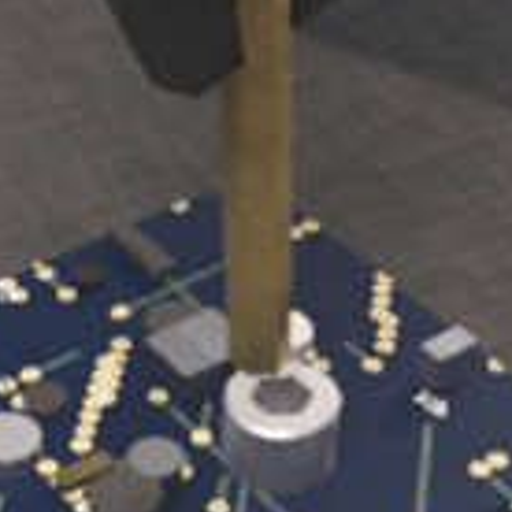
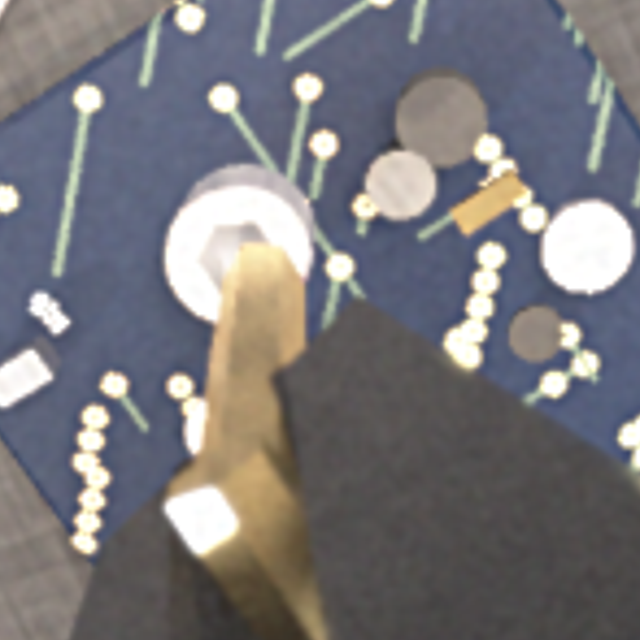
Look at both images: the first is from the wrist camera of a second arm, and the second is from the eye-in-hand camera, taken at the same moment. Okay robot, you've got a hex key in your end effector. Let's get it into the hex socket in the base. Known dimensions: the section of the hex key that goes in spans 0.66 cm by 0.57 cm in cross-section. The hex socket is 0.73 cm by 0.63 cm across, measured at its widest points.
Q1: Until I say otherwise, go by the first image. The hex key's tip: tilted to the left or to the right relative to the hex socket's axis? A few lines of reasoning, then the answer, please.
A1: Tip at (260, 359)
30 mm back along its center line: (255, 125)
If it were straight, that would be at (272, 119)
The difference has a component of 17.1 px to the left
At about 10.68 px/mm, that's 17.1 / 10.68 = 1.6 mm
Its rear end leans asin(1.6 / 30) = 3° that way, so its tip points to the right
Answer: right
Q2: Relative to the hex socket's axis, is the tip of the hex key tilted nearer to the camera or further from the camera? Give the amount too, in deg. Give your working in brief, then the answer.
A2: Tip at (260, 359)
30 mm back along its center line: (255, 125)
If it were straight, that would be at (272, 119)
The difference has a component of 6.4 px nearer to the camera
At about 6.0 px/mm, that's 6.4 / 6.0 = 1.1 mm
Its rear end leans asin(1.1 / 30) = 2° that way, so its tip points further from the camera
Answer: 2° further
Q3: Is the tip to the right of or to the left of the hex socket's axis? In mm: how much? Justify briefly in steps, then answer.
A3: Tip at (260, 359), hex socket at (281, 395)
Gap along the axis ≈ 4.9 mm
Pushed straight in, it lands at (258, 394)
Its miss has a component of 23.3 px to the left
Scale that way ≈ 9.31 px/mm
Offset = 23.3 / 9.31 = 2.5 mm
Answer: 2.5 mm left
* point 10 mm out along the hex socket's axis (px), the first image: (286, 324)
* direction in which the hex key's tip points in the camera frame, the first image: [0.10, 0.68, 0.73]
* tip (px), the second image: (263, 277)
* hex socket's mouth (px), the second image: (237, 257)
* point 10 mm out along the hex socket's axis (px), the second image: (227, 290)
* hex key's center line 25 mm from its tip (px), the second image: (257, 364)
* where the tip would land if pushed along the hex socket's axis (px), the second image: (267, 261)
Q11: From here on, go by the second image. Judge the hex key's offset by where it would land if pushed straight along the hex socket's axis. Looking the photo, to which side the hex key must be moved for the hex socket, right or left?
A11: Left
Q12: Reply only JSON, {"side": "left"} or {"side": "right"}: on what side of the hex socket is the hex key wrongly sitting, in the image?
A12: {"side": "right"}
